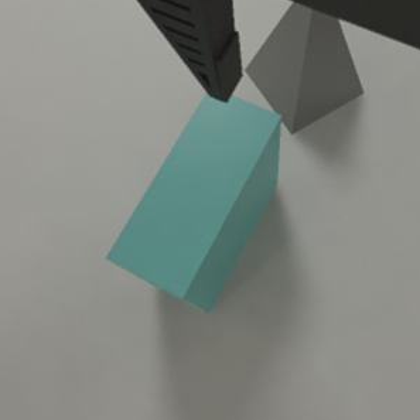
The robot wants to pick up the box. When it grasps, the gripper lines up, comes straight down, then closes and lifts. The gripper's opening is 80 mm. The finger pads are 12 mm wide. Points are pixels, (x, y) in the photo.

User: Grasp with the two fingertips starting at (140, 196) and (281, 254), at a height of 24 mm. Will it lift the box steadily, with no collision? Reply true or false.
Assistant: true
